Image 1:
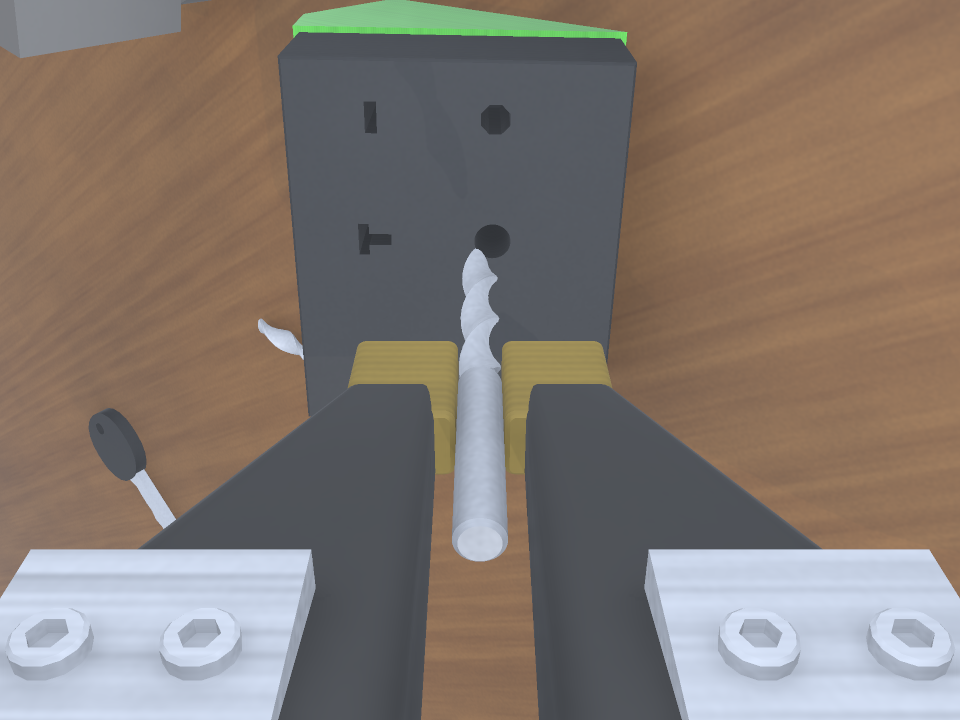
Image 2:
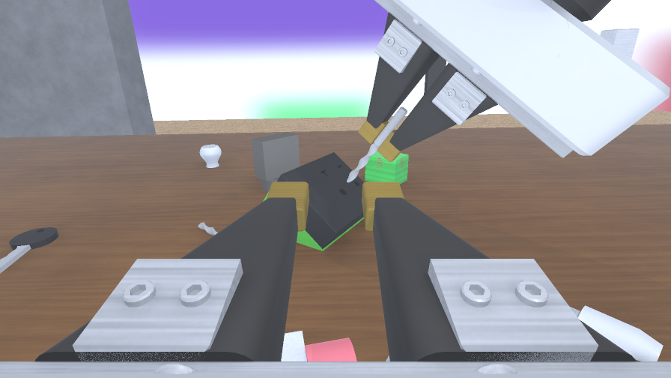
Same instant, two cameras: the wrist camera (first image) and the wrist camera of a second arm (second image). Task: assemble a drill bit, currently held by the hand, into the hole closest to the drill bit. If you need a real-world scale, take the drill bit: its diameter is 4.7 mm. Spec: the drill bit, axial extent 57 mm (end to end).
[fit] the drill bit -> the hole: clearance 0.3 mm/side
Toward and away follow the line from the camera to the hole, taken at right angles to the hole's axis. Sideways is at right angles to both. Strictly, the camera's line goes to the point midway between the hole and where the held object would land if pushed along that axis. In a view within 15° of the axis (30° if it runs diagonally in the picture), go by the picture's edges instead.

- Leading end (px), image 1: (479, 263)
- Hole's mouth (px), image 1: (492, 241)
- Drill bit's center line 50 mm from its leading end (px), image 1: (479, 490)
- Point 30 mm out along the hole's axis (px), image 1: (495, 340)
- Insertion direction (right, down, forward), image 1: [0.00, -0.49, 0.87]
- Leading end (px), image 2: (348, 180)
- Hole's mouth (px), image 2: (343, 191)
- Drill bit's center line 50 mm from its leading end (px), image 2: (396, 119)
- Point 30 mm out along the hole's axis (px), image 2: (368, 159)
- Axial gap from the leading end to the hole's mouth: 9 mm
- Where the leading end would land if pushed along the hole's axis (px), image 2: (341, 189)
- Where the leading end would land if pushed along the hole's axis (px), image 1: (479, 239)

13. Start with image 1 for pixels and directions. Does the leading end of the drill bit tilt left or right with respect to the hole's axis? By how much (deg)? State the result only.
0 degrees

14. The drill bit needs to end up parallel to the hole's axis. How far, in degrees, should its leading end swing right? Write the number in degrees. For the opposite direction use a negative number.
0

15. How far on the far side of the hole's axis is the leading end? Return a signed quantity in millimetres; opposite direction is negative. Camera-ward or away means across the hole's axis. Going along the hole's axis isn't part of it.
0

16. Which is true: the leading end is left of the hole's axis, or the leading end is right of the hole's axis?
Left

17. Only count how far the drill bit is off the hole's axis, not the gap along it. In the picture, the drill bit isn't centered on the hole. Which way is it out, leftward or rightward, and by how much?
Leftward, 2 mm

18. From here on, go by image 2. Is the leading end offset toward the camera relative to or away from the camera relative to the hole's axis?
Away

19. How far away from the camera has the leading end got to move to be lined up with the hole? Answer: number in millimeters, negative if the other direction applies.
-1

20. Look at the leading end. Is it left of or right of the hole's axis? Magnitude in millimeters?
Left, 2 mm

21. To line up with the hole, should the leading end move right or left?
Right
